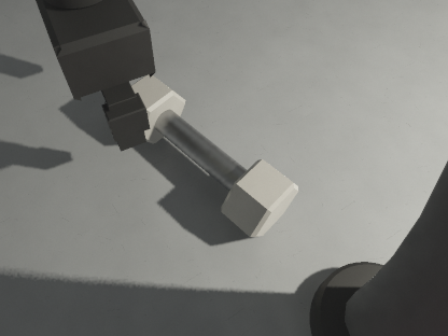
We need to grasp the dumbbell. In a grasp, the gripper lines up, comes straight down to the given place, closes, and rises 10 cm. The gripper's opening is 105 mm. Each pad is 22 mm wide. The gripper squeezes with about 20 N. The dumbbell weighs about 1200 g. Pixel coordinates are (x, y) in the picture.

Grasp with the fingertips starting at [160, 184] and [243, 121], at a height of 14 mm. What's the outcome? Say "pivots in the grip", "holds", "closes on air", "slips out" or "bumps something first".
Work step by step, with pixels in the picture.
Way in: clear.
The fingers overlap it by 25 mm from their tips.
Width at the pads: 23 mm
Once gripped, the pads press on it head-on.
Weight: about 1200 g
Center of mass: [201, 150], 4 mm horizontally from the middle of where it's gripped
The pads can hold that.
Answer: holds
